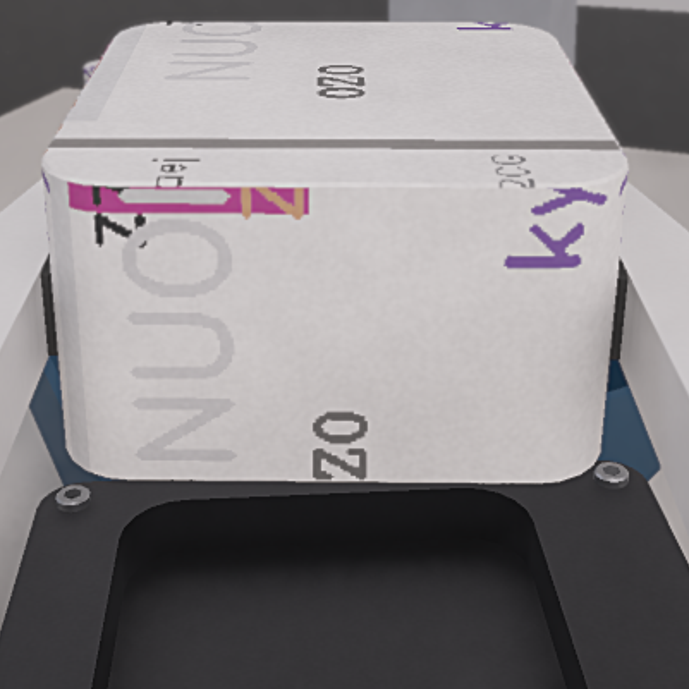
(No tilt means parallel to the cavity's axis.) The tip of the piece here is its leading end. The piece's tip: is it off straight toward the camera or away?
Away, by 1.9°.
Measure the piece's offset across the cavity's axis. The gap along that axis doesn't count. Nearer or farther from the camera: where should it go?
nearer
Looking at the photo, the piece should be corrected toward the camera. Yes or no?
Yes
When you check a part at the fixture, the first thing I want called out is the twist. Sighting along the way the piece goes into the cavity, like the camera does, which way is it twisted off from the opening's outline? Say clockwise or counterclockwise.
clockwise
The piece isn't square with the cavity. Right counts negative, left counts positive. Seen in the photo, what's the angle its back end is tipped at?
-1.6°
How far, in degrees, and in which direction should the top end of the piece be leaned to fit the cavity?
1.6° to the left
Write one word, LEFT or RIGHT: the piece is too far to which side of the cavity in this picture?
RIGHT
